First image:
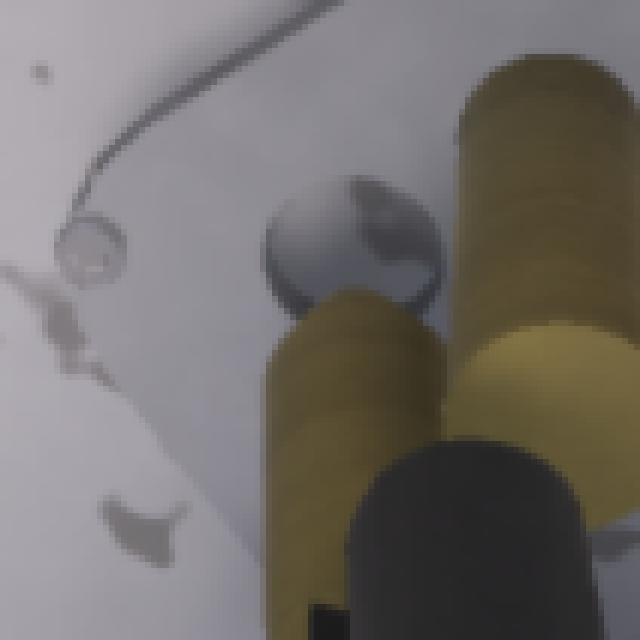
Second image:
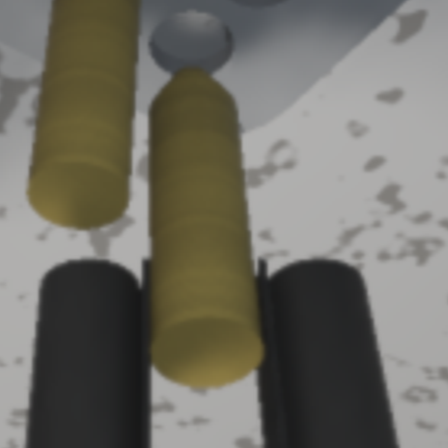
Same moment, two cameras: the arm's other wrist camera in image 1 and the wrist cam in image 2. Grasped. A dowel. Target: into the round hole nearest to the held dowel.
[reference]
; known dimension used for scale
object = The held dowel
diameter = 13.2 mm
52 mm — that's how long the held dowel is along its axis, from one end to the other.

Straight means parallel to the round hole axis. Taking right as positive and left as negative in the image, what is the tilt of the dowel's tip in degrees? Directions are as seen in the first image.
-6°
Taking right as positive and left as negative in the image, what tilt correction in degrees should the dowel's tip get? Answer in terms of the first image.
6°
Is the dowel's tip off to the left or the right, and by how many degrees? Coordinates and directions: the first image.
The left, 6°
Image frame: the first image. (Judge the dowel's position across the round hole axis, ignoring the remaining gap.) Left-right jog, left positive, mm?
0.8 mm
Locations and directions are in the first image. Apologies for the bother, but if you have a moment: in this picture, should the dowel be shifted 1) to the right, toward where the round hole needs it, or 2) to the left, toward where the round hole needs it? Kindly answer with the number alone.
2
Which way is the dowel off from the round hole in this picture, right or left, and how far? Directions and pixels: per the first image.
Right, 0.8 mm
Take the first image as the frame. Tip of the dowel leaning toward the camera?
Yes
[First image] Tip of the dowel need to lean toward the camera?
No
